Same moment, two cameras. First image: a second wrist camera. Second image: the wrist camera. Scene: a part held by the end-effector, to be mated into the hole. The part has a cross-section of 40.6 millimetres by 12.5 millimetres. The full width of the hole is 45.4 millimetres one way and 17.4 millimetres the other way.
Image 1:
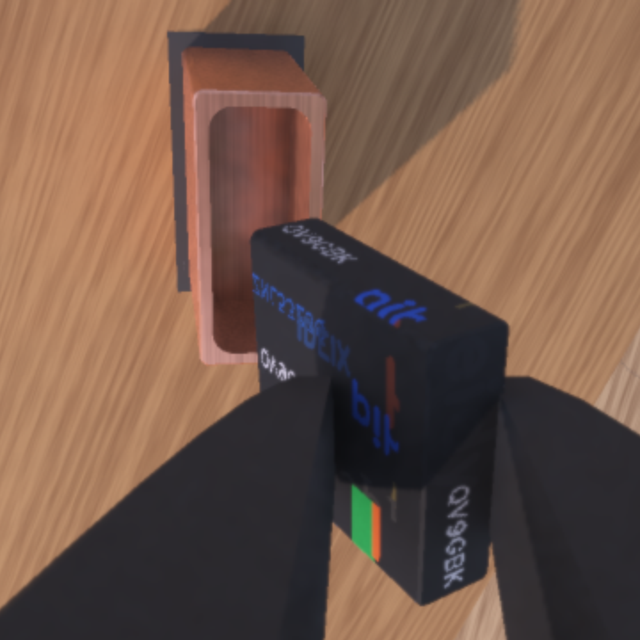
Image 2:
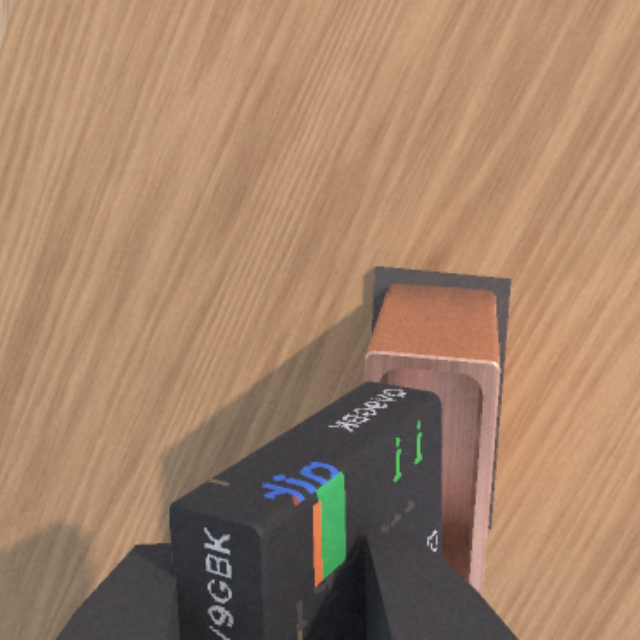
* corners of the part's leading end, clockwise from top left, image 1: (250, 232), (318, 217), (324, 437), (265, 457)
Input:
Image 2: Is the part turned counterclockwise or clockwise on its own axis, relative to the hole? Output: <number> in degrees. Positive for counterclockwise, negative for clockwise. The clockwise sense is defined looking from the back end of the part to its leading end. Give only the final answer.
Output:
+4
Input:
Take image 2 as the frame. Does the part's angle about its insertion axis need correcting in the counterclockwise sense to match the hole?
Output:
No.
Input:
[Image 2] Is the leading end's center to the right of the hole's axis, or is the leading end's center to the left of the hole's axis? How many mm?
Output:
left, 2.7 mm
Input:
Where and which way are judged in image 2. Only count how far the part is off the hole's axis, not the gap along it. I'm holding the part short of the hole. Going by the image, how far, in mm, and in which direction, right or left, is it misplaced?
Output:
2.7 mm, left
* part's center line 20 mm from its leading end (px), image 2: (334, 583)
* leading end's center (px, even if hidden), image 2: (402, 520)
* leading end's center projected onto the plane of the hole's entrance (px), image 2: (413, 446)
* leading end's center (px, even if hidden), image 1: (290, 343)
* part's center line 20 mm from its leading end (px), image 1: (358, 394)
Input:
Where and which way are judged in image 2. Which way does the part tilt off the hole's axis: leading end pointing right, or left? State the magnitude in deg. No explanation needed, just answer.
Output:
right, 22°
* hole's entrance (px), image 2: (423, 497)
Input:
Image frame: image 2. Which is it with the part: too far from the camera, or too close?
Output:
Too close to the camera, 8.8 mm.
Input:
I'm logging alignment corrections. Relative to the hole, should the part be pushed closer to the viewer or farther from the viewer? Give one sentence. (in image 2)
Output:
It should be pushed farther from the viewer.
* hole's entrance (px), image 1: (260, 238)
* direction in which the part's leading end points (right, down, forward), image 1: [-0.56, -0.44, 0.70]
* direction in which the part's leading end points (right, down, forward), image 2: [0.54, -0.17, 0.82]
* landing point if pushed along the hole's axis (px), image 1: (271, 284)
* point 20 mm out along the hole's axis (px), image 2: (416, 557)
